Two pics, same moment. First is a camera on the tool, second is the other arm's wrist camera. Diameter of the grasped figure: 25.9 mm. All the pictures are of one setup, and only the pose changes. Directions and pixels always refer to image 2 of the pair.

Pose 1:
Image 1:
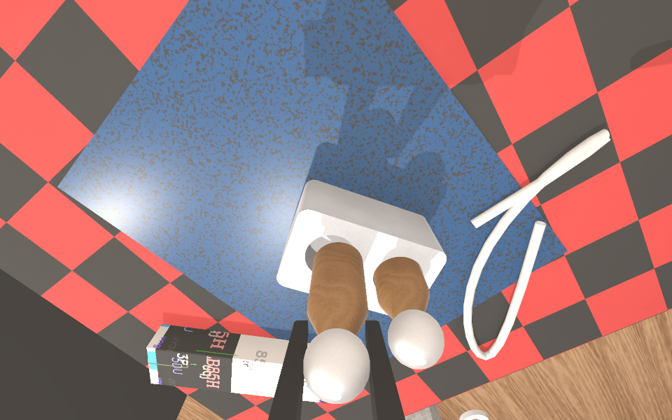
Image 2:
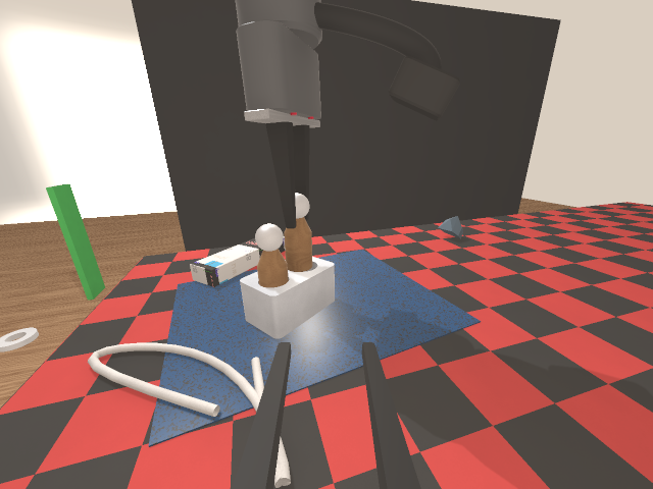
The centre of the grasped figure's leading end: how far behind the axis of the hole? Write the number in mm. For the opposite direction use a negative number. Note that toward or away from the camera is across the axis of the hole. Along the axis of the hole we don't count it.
-2
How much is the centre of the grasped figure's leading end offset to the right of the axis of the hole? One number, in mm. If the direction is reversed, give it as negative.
-5
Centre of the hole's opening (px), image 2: (303, 265)
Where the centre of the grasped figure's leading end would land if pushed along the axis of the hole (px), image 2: (299, 267)
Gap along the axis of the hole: 0 mm

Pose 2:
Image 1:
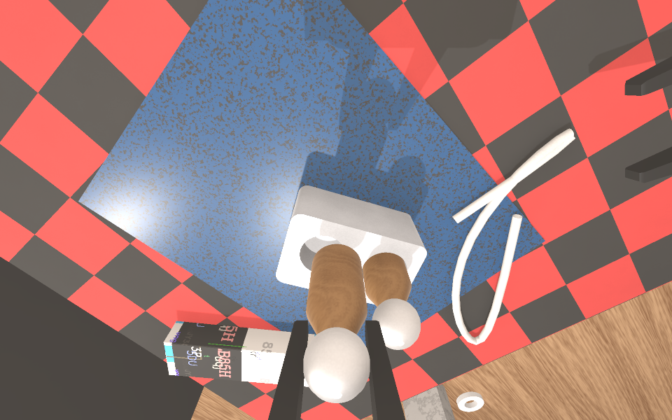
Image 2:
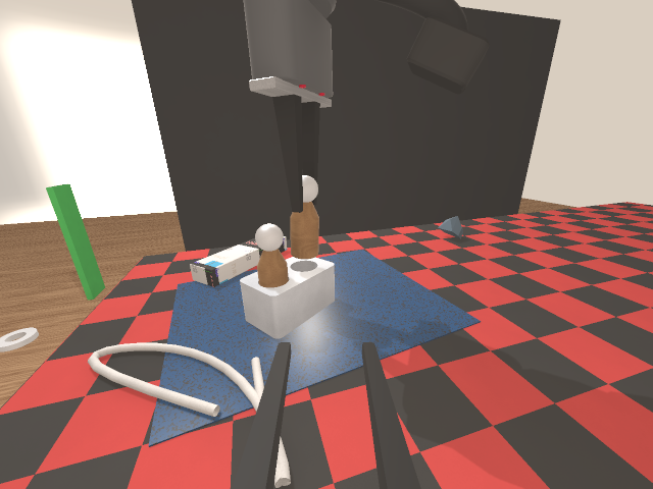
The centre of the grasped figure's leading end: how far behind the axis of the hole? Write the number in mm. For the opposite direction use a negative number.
-10
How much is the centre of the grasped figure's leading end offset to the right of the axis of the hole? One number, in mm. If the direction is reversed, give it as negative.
1
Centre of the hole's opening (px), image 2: (303, 265)
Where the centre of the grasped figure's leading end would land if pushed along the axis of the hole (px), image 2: (305, 270)
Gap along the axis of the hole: 17 mm

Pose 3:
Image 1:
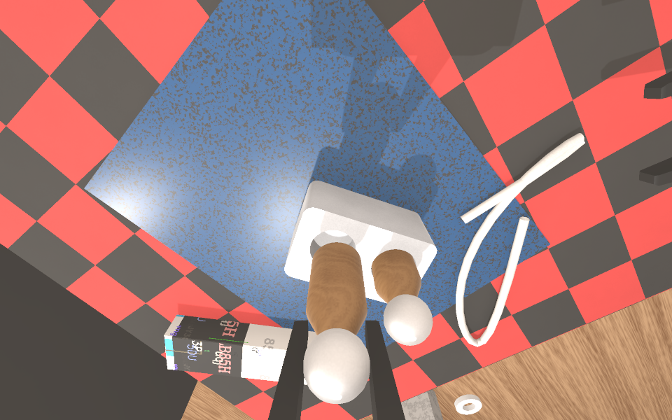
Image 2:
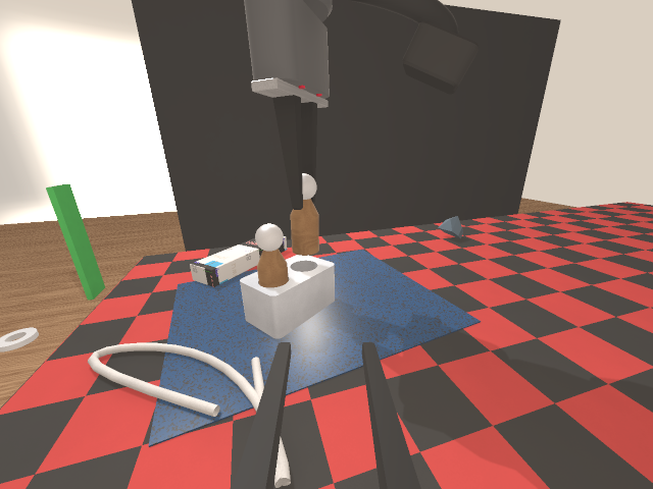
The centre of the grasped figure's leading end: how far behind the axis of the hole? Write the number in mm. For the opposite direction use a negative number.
-4
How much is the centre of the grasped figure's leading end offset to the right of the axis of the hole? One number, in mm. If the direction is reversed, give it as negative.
3
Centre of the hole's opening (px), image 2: (303, 265)
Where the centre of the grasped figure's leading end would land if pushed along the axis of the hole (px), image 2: (306, 267)
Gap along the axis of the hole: 18 mm

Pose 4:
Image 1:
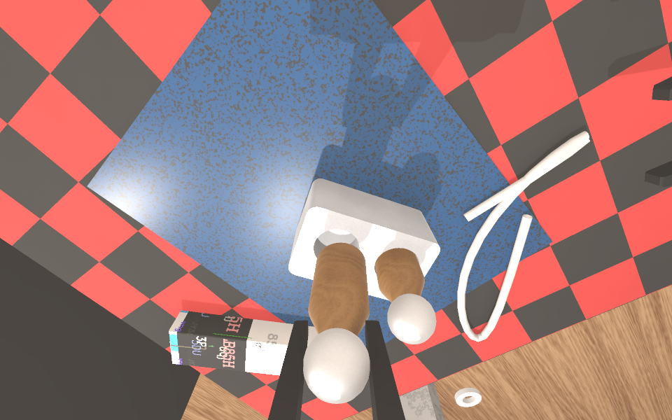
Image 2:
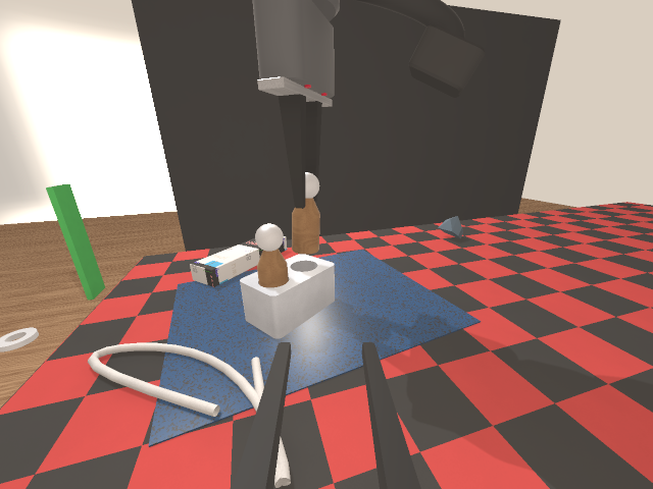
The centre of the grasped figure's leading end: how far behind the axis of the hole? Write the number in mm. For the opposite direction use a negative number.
-4
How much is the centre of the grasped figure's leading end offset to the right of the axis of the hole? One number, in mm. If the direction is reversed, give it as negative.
2
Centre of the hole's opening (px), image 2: (303, 265)
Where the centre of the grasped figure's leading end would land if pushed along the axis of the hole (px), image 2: (306, 267)
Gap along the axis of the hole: 18 mm

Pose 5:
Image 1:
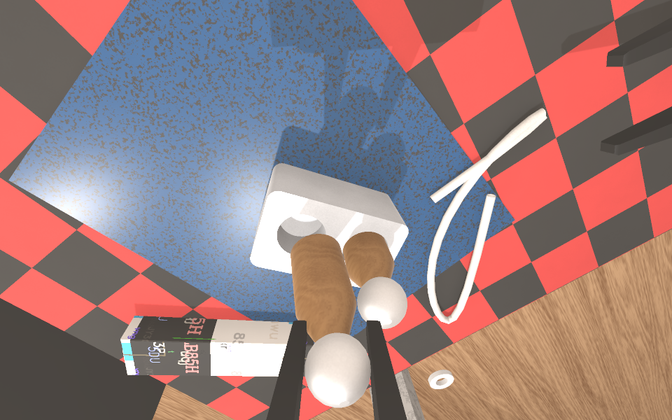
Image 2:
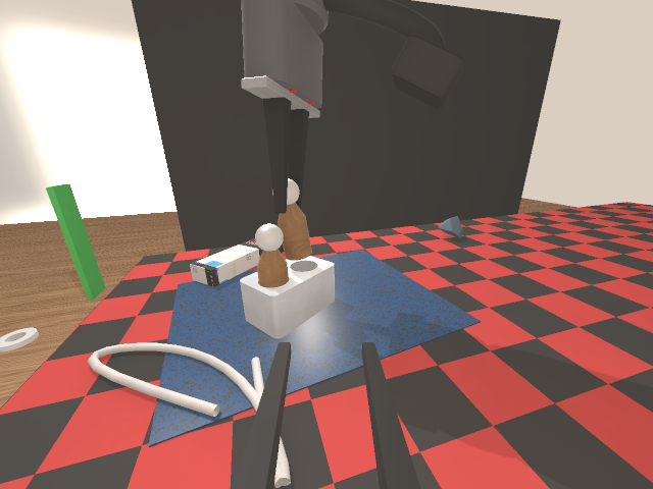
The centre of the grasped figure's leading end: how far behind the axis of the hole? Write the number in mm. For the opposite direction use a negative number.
-6
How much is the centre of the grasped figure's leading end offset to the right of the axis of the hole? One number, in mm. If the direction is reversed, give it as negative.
-4
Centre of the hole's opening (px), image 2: (303, 265)
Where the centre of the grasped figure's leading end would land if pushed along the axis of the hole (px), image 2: (299, 268)
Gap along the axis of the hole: 15 mm

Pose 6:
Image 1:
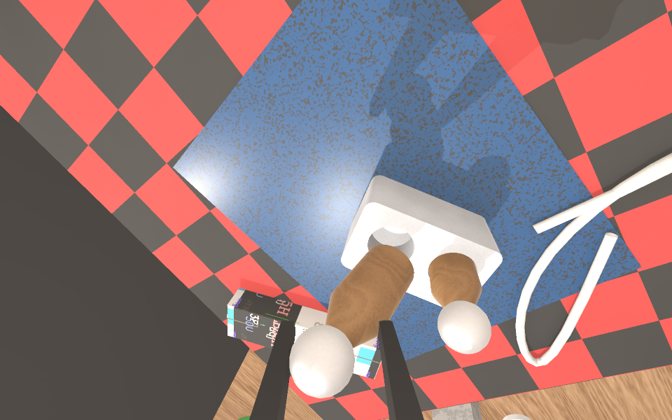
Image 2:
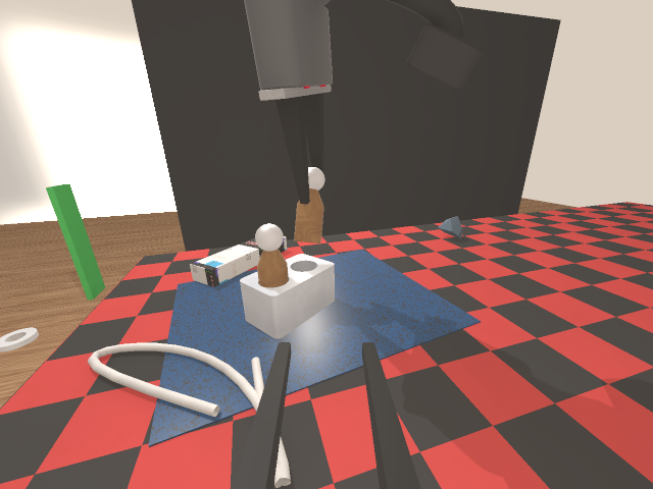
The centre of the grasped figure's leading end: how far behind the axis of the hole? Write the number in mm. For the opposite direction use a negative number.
-2
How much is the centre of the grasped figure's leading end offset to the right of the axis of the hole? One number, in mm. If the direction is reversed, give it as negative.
5
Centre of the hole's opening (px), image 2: (303, 265)
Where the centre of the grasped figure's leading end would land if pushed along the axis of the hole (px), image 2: (308, 266)
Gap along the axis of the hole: 25 mm
